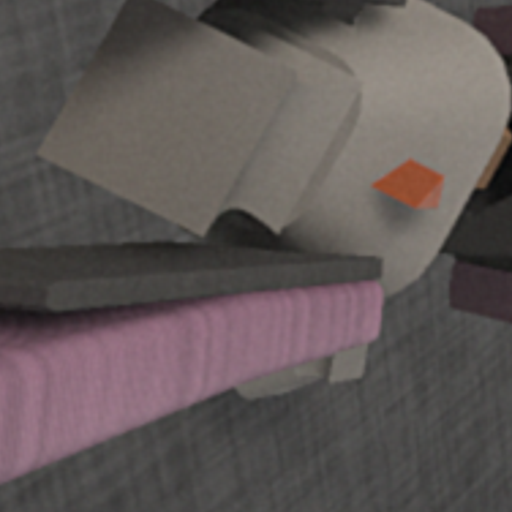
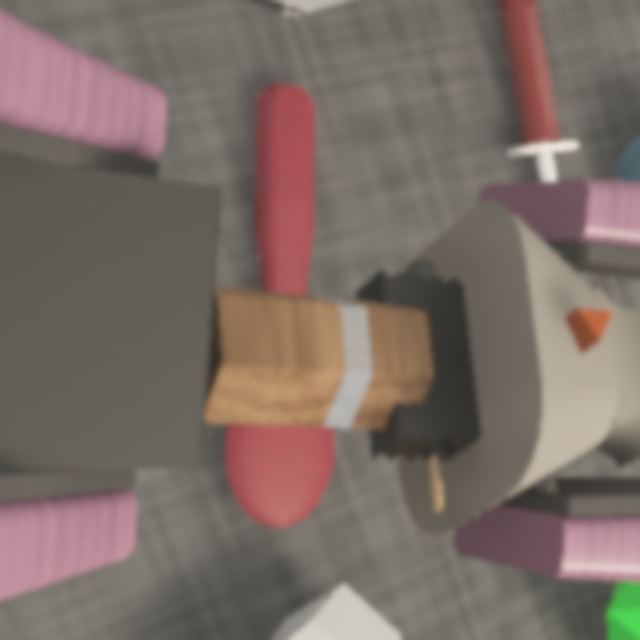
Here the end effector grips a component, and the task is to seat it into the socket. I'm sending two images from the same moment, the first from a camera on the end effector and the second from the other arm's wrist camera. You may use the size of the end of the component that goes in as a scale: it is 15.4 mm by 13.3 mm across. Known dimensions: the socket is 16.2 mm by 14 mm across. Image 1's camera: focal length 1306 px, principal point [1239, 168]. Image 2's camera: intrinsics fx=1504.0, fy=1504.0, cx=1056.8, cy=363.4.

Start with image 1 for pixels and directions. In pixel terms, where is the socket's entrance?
[475, 156]
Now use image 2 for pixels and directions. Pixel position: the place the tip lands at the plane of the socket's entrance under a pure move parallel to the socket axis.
[149, 349]
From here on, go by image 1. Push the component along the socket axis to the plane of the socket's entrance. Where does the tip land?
[475, 141]
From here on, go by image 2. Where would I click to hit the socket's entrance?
[151, 329]
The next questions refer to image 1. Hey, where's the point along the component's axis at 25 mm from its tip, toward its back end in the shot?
[346, 129]
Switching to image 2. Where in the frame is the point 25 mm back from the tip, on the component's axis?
[432, 367]
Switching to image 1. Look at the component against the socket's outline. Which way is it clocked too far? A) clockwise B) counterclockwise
A
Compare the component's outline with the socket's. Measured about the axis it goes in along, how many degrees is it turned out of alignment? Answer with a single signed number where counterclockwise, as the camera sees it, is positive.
-23 degrees
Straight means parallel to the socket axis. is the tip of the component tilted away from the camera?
yes
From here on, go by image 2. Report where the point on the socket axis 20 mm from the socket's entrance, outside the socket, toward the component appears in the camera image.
[347, 341]
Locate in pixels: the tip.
[197, 352]
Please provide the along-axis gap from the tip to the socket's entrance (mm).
4.6
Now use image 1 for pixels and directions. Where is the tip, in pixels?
[456, 140]
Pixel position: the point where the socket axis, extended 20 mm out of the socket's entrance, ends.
[384, 151]
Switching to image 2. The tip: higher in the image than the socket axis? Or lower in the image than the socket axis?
Lower
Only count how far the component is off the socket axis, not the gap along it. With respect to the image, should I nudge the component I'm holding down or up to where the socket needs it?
up
